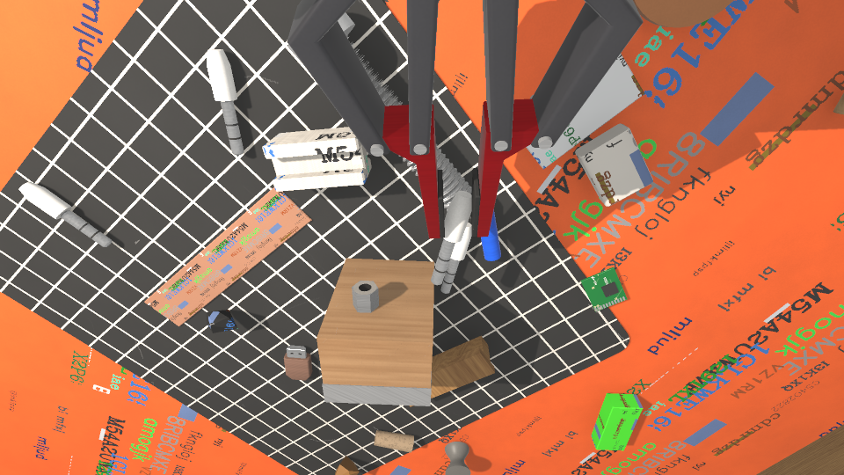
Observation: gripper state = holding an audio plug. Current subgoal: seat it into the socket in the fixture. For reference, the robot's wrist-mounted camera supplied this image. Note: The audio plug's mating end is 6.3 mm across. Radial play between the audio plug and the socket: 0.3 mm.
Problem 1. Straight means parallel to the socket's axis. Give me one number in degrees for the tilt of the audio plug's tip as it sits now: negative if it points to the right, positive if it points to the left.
+12.0°

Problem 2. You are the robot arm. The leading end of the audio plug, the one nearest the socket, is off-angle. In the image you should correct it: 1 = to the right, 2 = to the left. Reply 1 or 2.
1

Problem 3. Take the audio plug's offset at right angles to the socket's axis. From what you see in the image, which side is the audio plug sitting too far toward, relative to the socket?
The right

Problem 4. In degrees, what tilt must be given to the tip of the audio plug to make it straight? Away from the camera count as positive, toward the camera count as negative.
-2.6°

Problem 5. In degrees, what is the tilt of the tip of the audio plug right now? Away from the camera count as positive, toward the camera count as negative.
+2.6°
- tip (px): (436, 282)
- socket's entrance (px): (365, 287)
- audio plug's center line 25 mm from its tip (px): (448, 244)
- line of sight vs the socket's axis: 53.7°
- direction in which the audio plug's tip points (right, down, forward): [-0.24, 0.82, 0.52]
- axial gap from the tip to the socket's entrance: 0.39 cm
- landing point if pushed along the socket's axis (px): (435, 288)
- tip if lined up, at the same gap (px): (364, 281)
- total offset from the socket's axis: 3.83 cm
